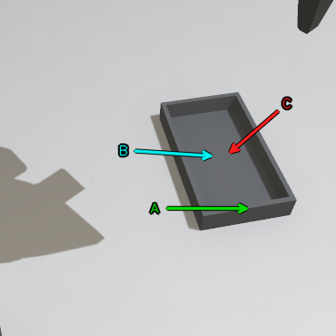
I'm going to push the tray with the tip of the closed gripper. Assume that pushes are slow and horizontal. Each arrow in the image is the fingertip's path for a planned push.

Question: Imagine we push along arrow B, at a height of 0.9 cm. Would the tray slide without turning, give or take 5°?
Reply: Yes.
